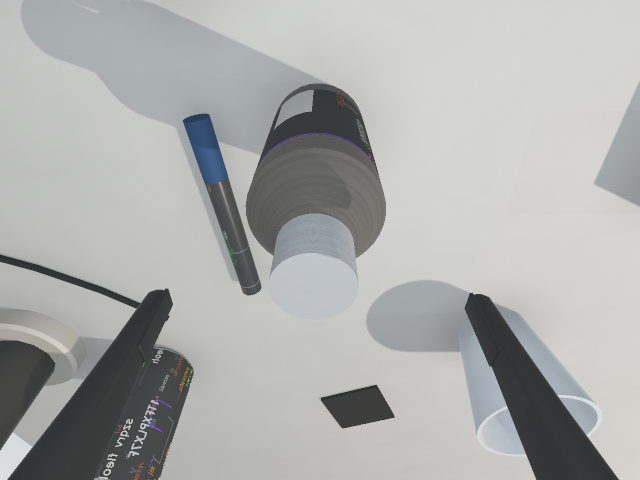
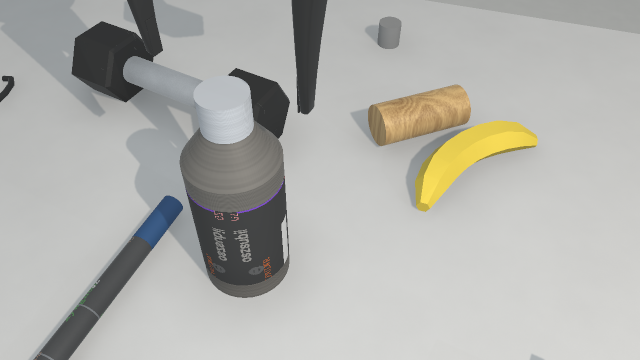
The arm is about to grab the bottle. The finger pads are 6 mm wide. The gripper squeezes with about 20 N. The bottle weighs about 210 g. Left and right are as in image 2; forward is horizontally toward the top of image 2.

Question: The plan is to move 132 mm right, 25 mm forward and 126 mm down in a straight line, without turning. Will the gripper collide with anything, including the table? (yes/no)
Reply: no
